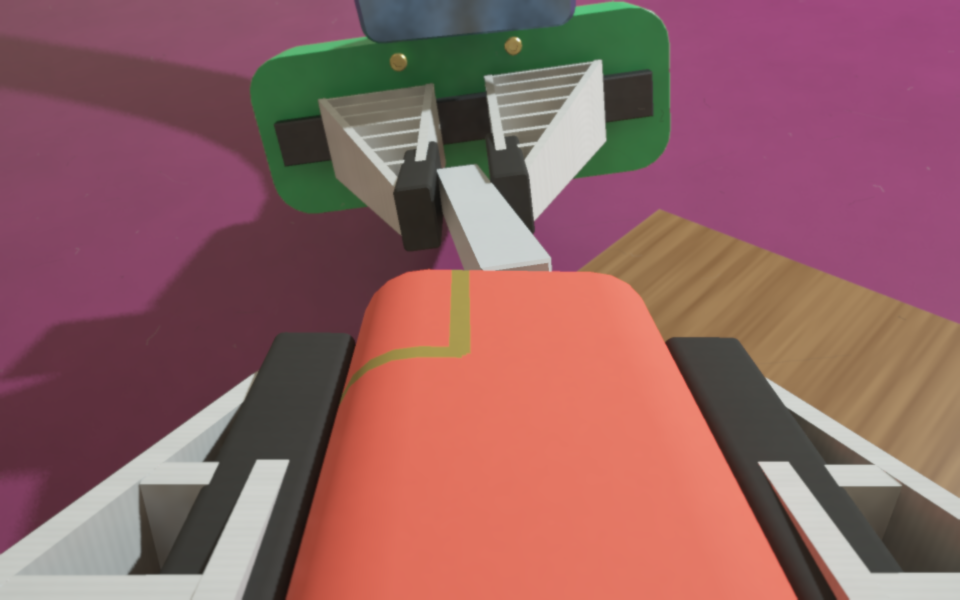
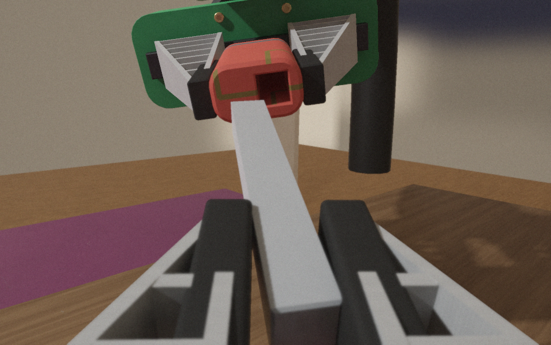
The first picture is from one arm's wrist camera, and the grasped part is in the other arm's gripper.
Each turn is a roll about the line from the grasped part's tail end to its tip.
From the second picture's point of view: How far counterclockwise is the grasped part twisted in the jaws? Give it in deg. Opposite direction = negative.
1.8

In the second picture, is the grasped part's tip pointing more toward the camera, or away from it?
Away
